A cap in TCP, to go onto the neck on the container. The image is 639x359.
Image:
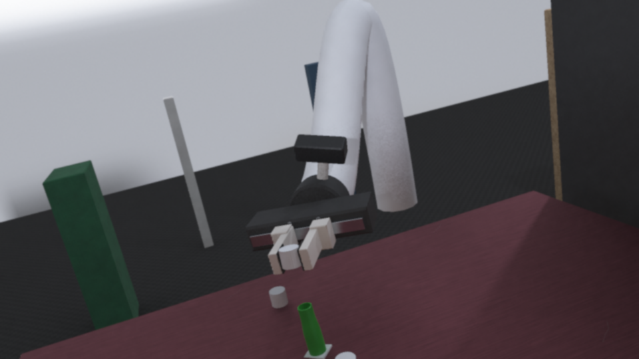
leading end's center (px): (292, 265)
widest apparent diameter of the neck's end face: 15 px
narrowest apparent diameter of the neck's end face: 7 px
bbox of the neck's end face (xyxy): [297, 302, 311, 310]
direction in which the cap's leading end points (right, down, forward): [0.21, 0.96, 0.17]
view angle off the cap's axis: 72 deg
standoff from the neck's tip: 46.8 mm
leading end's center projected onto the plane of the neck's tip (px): (304, 306)
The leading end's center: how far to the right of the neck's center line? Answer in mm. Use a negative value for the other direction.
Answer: 0.2
